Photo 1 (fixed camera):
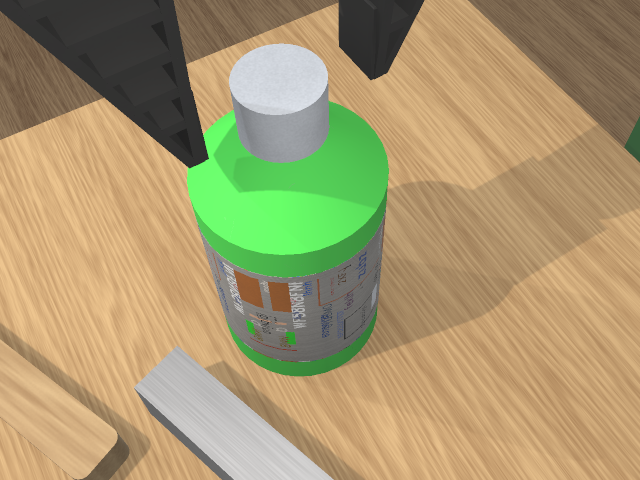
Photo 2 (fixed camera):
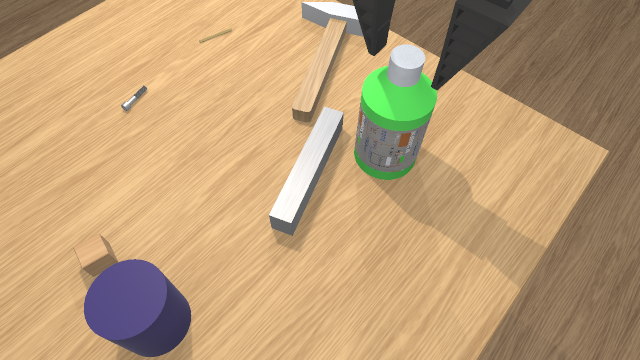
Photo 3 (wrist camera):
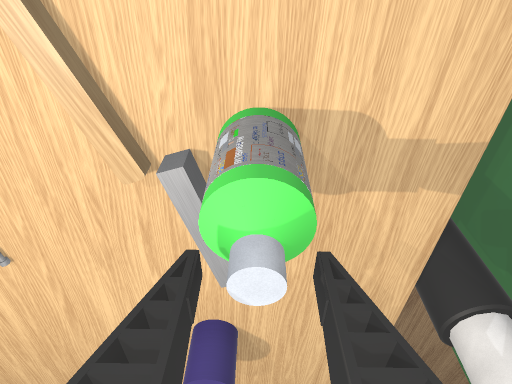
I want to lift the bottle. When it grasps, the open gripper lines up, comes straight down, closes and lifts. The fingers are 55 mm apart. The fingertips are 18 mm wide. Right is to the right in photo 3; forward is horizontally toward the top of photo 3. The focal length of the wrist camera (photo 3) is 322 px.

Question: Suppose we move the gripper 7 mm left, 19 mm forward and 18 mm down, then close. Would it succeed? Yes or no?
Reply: No

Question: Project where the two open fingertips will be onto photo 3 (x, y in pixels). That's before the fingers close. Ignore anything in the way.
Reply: (187, 207) and (298, 209)

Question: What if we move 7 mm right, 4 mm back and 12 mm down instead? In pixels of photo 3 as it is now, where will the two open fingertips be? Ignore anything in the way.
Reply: (219, 250) and (324, 251)

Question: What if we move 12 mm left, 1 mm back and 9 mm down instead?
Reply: (180, 250) and (288, 252)

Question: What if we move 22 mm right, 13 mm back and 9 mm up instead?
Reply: (247, 295) and (360, 297)

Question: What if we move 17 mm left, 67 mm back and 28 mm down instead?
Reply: (192, 298) and (273, 300)
